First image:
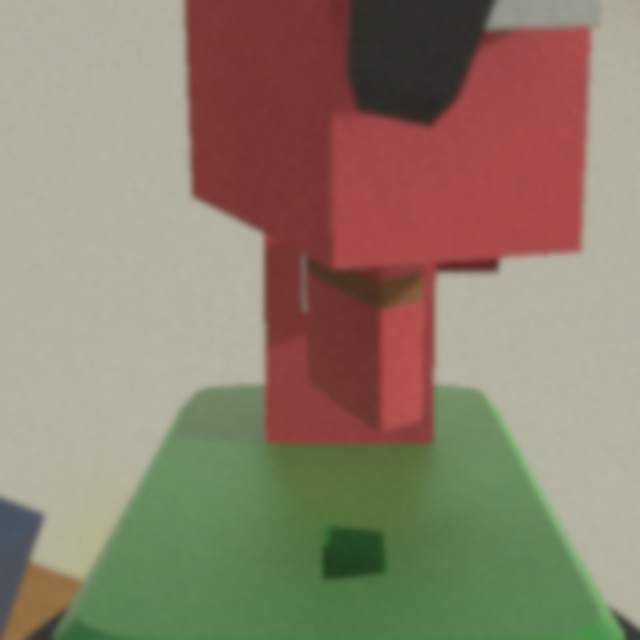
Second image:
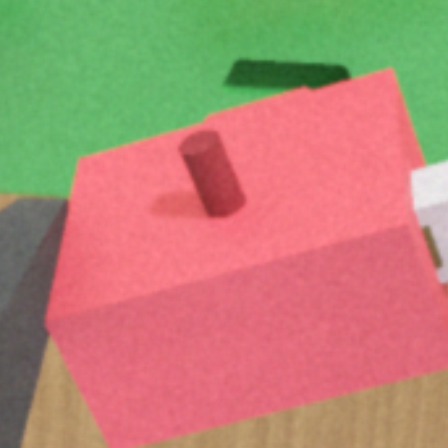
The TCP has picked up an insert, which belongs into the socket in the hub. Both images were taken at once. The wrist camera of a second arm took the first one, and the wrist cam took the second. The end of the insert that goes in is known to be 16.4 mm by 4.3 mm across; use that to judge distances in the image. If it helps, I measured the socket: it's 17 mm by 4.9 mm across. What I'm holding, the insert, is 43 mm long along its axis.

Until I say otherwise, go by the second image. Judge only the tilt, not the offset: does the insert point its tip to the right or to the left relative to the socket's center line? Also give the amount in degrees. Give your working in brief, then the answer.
Tip at (261, 116)
30 mm back along its center line: (255, 266)
If it were straight, that would be at (227, 263)
The difference has a component of 28.1 px to the right
At about 9.97 px/mm, that's 28.1 / 9.97 = 2.8 mm
Its tail end leans asin(2.8 / 30) = 5° that way, so its tip points to the left
=> left, 5 deg

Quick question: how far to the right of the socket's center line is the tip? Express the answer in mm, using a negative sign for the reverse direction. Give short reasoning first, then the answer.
Tip at (261, 116), socket at (290, 79)
Gap along the axis ≈ 10.9 mm
Pushed straight in, it lands at (271, 71)
Its miss has a component of 19.8 px to the left
Scale that way ≈ 8.25 px/mm
Offset = 19.8 / 8.25 = 2.4 mm
=> -2.4

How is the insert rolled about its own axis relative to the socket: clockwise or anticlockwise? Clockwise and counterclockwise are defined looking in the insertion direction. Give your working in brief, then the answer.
Across its tip, its midline runs from (200, 133) to (323, 98)
Matched to the socket, that would run from (196, 115) to (326, 116)
So it's rolled about 19° anticlockwise
=> anticlockwise

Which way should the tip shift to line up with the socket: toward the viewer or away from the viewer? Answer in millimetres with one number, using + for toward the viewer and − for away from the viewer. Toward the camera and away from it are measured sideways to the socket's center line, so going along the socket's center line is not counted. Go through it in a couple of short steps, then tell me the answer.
The second image: tip at (261, 116), socket at (290, 79)
The first image: tip at (365, 404), socket at (353, 551)
Let g be the gap along the axis, d the offset away from the second image's camera, and s the offset to the right in the second image
s ≈ -2.4 mm
In the second image it looks 4.8 mm out along the axis: 0.48 g + 0.87 d + 0.01 s = 4.8
In the first image it looks 11.1 mm out along the axis: 0.97 g + 0.04 d - 0.24 s = 11.1
Solving: g = 10.9 mm, d = -0.5 mm
=> -0.5
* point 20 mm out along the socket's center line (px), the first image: (354, 284)
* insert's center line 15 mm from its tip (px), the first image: (365, 201)
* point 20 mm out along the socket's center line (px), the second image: (272, 165)
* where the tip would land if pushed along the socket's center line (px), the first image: (365, 544)

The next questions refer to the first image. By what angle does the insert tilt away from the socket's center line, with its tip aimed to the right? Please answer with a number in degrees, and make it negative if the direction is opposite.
0

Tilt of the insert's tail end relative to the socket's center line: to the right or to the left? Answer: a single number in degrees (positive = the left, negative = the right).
0

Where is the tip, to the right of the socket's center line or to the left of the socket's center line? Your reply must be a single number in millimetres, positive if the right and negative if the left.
0.9
